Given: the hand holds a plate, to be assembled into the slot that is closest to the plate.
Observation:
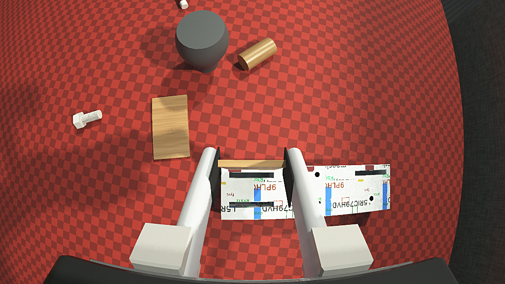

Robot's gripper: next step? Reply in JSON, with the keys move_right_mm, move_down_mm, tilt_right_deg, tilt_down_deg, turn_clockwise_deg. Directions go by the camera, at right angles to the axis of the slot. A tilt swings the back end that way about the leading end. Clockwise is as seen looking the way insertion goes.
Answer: {"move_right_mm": 0.9, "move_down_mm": 7.4, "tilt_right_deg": 5, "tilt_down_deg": 0, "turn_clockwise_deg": 0}
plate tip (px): (251, 167)
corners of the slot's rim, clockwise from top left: (229, 172), (273, 172), (273, 177), (229, 177)
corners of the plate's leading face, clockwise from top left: (228, 164), (274, 165), (274, 170), (228, 169)
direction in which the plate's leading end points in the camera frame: [0.00, 0.14, 0.99]
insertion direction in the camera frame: [-0.10, 0.14, 0.99]
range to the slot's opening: 24.2 cm
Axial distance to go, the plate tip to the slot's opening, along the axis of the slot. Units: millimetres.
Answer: Unclear from nearly end-on: probably 0 to 18 mm. A side view would settle it.
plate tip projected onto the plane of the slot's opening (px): (250, 167)
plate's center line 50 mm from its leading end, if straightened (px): (258, 165)
